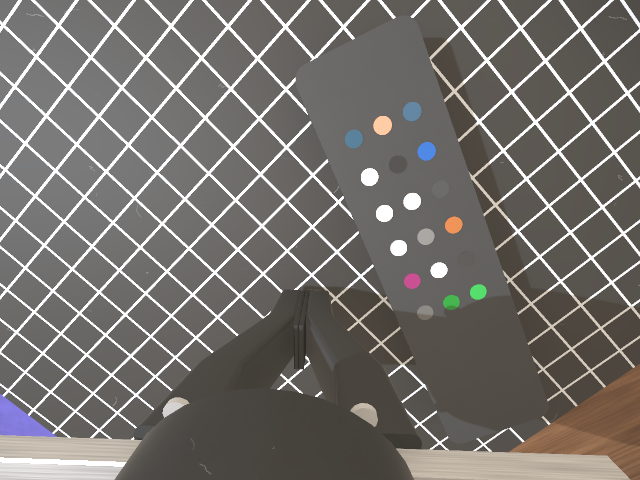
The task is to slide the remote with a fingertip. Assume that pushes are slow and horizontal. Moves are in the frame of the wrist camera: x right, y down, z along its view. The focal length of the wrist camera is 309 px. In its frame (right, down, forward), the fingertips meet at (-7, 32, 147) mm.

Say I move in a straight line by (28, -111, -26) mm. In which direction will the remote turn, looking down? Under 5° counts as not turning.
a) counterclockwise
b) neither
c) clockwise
c

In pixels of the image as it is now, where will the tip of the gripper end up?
(375, 37)

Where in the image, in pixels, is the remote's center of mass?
(428, 255)
